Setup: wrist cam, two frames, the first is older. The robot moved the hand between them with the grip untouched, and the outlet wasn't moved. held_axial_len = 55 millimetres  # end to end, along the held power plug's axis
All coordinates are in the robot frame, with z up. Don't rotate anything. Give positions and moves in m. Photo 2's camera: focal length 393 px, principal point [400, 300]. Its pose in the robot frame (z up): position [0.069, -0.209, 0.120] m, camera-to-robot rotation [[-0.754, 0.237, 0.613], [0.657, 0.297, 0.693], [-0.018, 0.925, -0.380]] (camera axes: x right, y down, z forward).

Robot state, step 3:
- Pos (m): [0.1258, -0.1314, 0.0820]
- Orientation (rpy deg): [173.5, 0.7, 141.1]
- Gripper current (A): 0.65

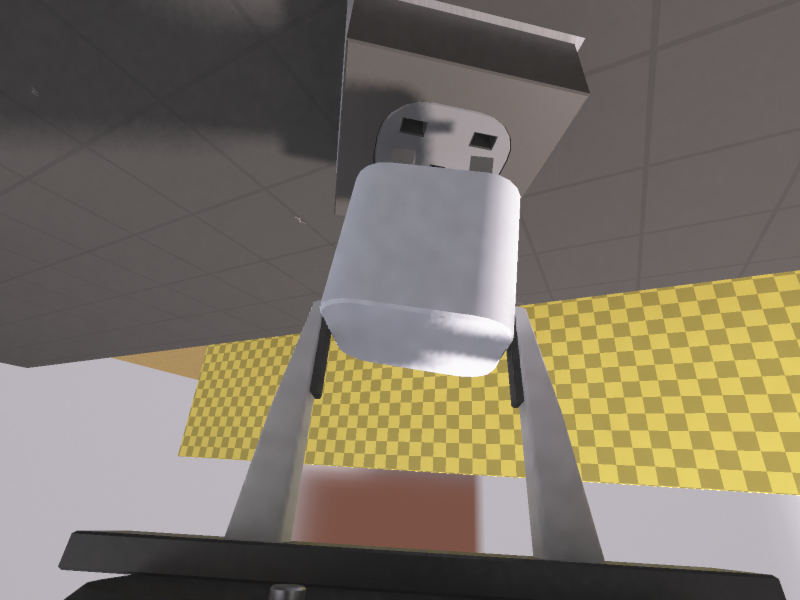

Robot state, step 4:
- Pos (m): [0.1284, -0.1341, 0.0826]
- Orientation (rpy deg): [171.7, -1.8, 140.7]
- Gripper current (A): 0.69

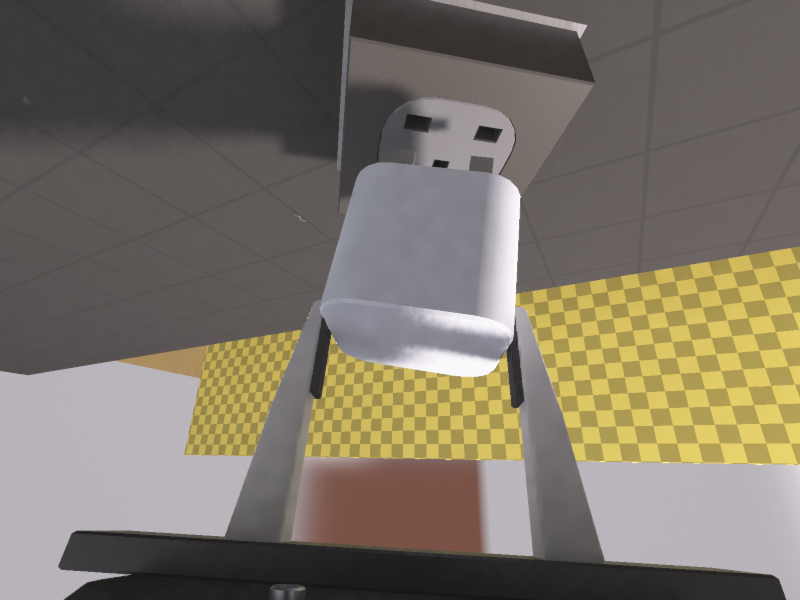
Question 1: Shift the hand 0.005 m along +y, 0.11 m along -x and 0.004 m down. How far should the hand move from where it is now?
[-0.1100, 0.0050, -0.0040]
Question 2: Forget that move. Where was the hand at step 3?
[0.1258, -0.1314, 0.0820]
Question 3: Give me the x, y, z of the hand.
[0.1284, -0.1341, 0.0826]
